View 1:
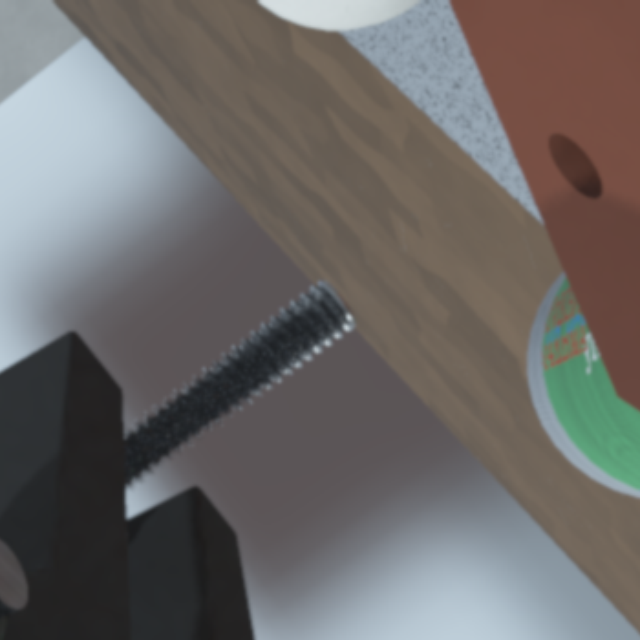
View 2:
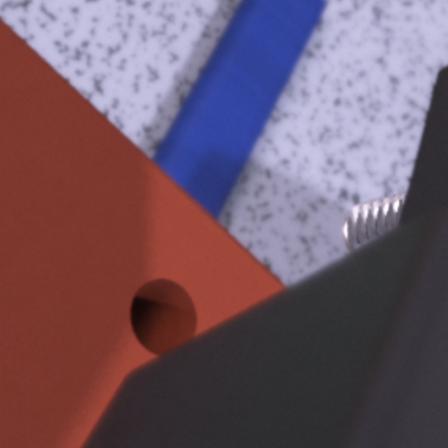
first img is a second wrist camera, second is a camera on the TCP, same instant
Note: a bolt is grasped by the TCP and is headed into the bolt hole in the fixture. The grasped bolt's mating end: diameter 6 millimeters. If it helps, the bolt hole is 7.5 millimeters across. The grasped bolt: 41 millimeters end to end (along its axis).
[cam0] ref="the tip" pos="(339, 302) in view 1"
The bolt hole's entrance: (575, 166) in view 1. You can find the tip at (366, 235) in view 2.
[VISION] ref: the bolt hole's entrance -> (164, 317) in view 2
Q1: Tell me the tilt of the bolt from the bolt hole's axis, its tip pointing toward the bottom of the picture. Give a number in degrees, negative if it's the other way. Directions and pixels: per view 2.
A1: -1
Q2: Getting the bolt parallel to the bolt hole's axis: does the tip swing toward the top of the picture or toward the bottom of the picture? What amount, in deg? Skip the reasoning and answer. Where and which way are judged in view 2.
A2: down, 1°
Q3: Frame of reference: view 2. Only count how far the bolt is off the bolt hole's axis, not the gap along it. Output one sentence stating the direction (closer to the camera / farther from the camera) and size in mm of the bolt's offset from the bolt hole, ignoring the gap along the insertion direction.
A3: The bolt is 4.0 mm farther from the camera.
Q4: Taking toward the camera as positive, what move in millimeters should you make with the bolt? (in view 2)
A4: 4.0 mm
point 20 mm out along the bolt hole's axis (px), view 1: (400, 296)
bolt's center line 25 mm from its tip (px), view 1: (137, 452)
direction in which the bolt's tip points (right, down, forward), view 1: [0.80, -0.59, -0.08]
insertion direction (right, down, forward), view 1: [0.80, -0.60, -0.10]
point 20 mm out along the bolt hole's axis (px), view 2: (307, 282)
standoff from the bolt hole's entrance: 24.3 mm
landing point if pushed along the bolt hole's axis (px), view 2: (191, 281)
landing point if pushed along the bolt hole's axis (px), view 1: (543, 149)
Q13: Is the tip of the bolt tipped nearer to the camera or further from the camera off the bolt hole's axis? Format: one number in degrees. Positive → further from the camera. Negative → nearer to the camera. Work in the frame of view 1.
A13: 1
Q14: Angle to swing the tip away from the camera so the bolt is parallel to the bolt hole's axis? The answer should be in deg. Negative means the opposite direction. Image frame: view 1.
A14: -1
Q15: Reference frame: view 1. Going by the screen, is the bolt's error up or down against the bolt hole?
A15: The error is up on the screen.
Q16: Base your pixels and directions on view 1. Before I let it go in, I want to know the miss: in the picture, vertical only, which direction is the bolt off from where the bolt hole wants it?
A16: Up
